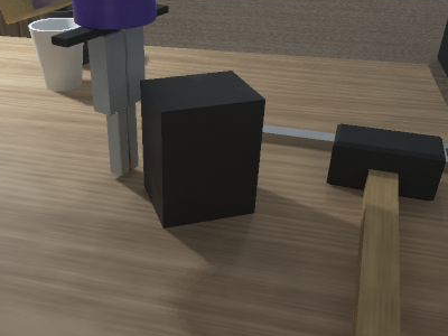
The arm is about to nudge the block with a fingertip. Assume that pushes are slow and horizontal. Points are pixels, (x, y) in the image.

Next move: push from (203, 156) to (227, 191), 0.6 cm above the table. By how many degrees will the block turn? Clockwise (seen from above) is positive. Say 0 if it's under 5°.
42
